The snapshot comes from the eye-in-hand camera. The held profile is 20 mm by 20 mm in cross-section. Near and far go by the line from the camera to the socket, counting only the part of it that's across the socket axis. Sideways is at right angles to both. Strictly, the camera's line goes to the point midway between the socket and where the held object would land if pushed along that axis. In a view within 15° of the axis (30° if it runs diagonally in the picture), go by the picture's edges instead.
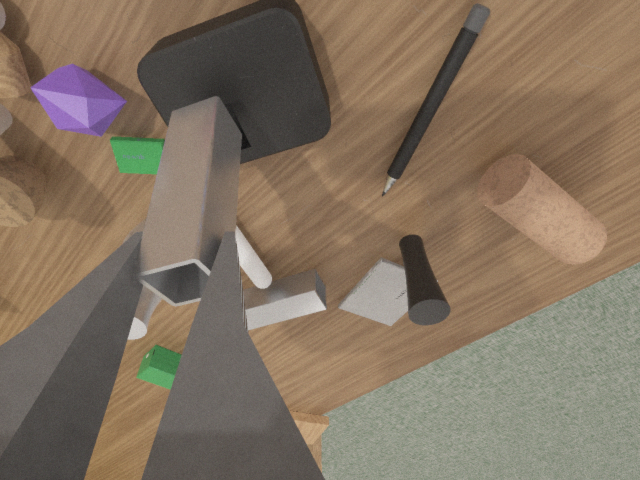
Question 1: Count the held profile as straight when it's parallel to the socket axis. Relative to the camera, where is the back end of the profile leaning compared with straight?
Away from the camera

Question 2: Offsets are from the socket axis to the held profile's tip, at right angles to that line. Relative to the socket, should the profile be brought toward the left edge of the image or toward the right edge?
It should be brought toward the right edge.

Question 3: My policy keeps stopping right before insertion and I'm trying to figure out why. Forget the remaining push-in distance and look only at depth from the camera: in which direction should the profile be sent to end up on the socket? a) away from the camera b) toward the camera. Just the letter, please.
a

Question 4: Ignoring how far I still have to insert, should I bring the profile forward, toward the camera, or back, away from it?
I should bring it back.

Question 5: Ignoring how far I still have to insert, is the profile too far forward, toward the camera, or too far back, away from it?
It's too far forward.

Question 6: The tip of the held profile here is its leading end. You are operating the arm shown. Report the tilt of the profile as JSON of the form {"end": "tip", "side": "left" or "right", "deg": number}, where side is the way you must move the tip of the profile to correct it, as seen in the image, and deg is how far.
{"end": "tip", "side": "right", "deg": 8}

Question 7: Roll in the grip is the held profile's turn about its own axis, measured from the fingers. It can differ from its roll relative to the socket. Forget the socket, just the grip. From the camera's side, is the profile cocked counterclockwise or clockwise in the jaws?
counterclockwise

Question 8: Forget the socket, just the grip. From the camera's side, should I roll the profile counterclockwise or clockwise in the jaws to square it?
clockwise

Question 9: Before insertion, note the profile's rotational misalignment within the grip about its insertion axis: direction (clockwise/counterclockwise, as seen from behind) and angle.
Counterclockwise, 19°
